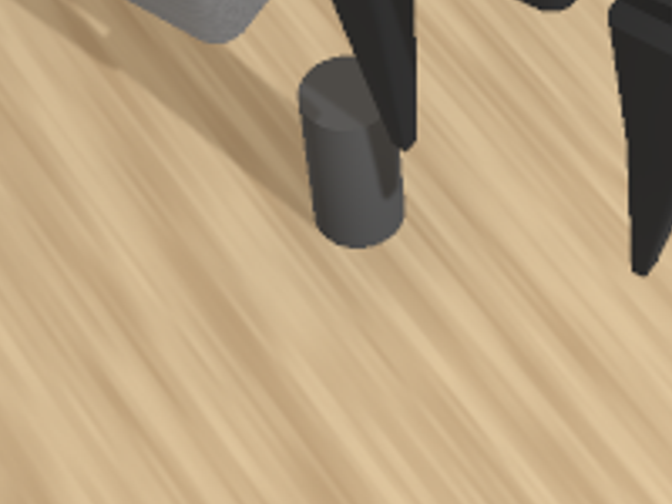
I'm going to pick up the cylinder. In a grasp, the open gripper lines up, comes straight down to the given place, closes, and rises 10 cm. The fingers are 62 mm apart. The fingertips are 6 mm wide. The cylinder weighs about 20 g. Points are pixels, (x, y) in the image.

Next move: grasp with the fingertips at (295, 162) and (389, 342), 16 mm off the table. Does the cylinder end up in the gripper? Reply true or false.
false
